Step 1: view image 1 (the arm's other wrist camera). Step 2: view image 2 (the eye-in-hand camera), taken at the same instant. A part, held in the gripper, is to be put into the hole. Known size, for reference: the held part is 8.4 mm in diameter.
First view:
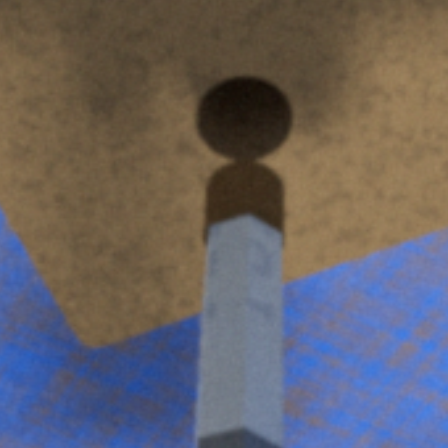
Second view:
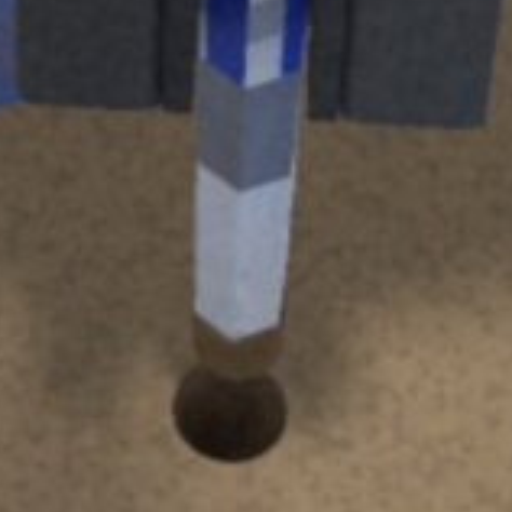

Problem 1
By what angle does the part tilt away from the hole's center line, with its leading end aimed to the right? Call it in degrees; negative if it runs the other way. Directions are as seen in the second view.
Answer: 2
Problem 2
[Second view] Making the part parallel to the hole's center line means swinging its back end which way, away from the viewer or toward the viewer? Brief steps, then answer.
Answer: If it were straight, the part would be seen about 31° from end-on
It's seen about 23° from end-on
Its back end leans 31 - 23 = 8° toward the viewer, so its leading end points away from the viewer
Answer: Away
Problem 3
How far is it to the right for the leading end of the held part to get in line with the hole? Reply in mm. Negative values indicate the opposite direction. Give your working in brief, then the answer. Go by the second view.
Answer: Leading end at [237, 341], hole at [229, 410]
Gap along the axis ≈ 13.8 mm
Pushed straight in, it lands at [227, 416]
Its miss has a component of 1.7 px to the left
Scale that way ≈ 10.32 px/mm
Offset = 1.7 / 10.32 = 0.2 mm
Answer: 0.2
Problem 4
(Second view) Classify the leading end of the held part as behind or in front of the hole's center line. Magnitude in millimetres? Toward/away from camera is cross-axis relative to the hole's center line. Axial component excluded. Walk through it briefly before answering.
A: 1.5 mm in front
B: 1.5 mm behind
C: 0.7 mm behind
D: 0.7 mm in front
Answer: The second view: leading end at [237, 341], hole at [229, 410]
The first view: leading end at [245, 185], hole at [244, 119]
Let g be the gap along the axis, d the offset away from the second view's camera, and s the offset to the right in the second view
s ≈ -0.2 mm
In the second view it looks 6.2 mm out along the axis: 0.49 g + 0.87 d = 6.2
In the first view it looks 7.1 mm out along the axis: 0.47 g - 0.87 d + 0.12 s = 7.1
Solving: g = 13.9 mm, d = -0.7 mm
Answer: D
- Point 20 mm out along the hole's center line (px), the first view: [249, 210]
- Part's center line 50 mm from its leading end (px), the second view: [252, 63]
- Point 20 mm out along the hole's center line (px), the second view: [244, 298]
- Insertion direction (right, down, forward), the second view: [-0.06, 0.68, 0.73]
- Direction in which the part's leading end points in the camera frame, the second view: [-0.01, 0.58, 0.82]
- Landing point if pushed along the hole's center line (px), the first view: [242, 124]
